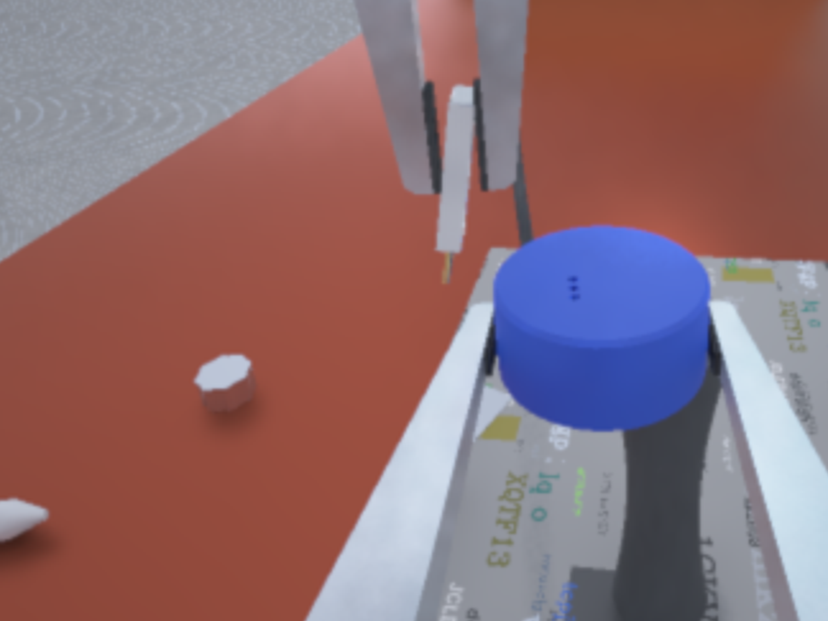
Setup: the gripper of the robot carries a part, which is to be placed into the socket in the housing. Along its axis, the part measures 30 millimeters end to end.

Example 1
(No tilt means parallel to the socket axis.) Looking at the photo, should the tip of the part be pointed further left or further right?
It should be pointed further right.
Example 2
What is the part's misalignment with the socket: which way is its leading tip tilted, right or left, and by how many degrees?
Left, 10 degrees
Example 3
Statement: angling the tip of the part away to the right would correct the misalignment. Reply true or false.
true
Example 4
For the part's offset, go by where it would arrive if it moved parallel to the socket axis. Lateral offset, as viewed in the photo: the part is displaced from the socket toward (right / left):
Left
